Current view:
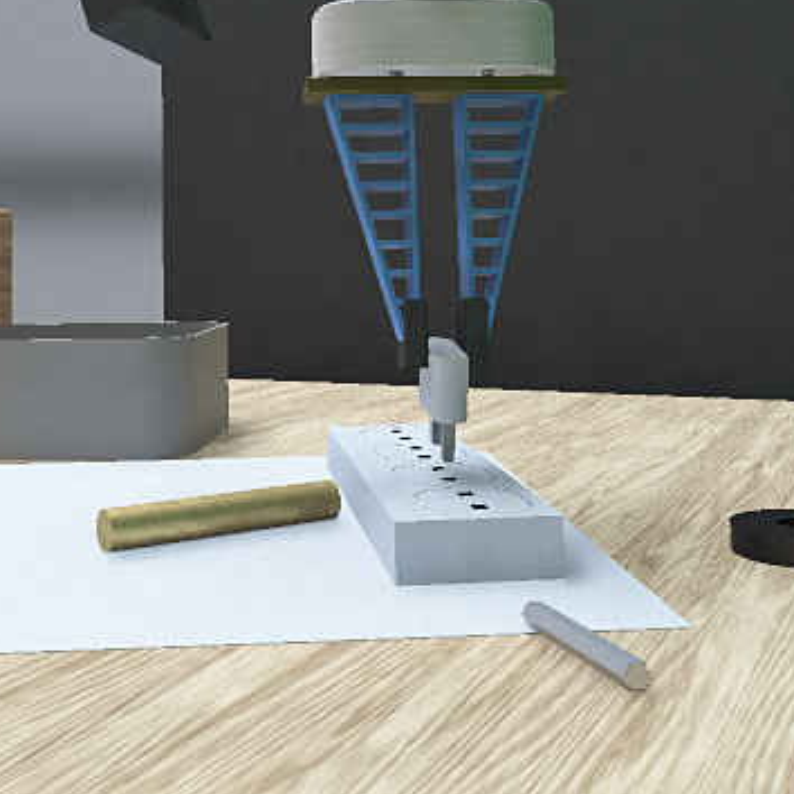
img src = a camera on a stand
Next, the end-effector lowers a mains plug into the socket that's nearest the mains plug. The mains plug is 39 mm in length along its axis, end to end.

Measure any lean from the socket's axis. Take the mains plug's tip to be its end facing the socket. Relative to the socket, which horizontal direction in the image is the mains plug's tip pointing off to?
Left
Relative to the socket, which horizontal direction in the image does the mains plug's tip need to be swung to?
Right
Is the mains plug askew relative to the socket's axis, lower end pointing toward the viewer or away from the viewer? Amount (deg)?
6.9° away
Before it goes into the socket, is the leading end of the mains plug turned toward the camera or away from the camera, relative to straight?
away
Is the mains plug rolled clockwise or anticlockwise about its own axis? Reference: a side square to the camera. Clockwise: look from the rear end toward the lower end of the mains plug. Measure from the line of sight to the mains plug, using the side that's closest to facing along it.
Anticlockwise
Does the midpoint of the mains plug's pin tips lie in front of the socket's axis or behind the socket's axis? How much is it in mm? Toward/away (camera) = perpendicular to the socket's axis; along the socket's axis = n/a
Can't tell exactly from this view: probably between 13 mm in front and 7 mm behind. I'd look again from closer, or from another side.
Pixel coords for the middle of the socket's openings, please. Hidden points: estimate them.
[443, 473]
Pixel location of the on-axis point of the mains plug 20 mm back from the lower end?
[442, 398]
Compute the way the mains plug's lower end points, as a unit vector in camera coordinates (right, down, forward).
[-0.01, 1.00, 0.07]
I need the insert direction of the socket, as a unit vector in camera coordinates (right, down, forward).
[0.01, 1.00, -0.05]
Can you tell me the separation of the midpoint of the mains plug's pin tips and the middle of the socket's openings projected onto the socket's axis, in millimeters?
8
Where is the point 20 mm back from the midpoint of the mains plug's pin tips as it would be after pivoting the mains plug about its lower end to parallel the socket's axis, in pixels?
[440, 397]
